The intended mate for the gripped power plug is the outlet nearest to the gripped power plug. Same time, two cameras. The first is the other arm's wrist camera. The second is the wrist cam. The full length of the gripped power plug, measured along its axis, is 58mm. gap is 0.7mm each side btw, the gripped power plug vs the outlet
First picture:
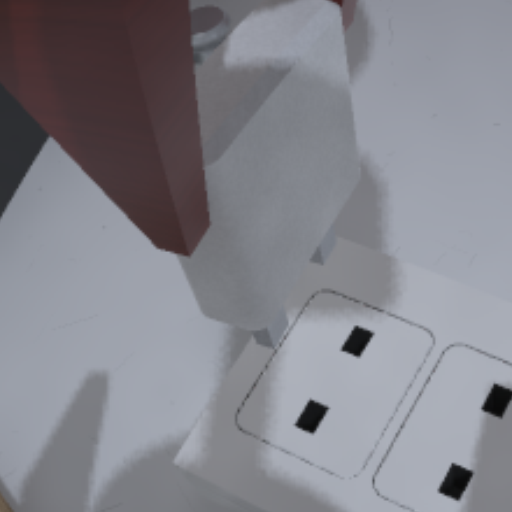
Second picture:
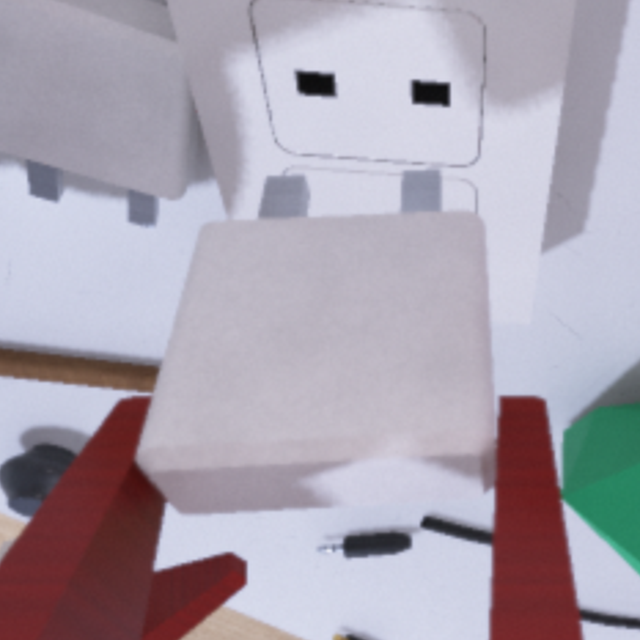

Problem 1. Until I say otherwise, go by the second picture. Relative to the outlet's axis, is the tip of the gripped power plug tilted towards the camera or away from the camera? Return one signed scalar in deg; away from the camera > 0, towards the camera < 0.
1.7
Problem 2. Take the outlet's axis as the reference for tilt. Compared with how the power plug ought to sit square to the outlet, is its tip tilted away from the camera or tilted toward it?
Away from the camera
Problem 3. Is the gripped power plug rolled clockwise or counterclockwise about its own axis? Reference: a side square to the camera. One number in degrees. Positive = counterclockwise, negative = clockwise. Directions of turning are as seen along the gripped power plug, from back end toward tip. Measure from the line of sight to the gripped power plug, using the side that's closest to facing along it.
14.5
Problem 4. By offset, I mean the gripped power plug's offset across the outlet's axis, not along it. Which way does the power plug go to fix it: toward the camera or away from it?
Away from the camera, 4.0 mm.
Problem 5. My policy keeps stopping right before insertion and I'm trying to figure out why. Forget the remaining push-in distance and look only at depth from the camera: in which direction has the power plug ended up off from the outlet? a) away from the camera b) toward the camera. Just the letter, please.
b
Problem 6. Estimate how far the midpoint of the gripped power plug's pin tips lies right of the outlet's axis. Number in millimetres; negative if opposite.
0.2
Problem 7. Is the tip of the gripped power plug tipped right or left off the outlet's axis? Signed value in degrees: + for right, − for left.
-3.4
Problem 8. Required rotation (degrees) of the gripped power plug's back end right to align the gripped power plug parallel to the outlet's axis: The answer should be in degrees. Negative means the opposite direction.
-3.4
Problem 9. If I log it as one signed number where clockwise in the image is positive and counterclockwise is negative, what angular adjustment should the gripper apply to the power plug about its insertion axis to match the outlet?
5.2°
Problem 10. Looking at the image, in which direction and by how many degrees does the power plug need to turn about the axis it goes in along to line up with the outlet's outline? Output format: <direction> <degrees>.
clockwise 5.2
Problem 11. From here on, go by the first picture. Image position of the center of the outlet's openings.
(334, 378)
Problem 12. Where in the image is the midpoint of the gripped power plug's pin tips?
(298, 292)
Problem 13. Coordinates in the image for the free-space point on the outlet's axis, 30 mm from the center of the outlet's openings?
(313, 309)
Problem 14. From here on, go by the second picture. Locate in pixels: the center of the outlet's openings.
(373, 88)
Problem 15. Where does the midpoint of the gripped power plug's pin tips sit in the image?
(356, 180)
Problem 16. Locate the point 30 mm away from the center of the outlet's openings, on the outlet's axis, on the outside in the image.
(353, 189)
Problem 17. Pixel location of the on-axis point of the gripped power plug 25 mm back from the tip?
(344, 288)
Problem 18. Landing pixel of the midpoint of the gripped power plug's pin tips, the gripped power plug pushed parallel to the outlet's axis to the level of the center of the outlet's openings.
(378, 71)
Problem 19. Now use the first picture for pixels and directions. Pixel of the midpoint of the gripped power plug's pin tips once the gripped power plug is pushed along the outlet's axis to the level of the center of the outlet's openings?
(323, 368)
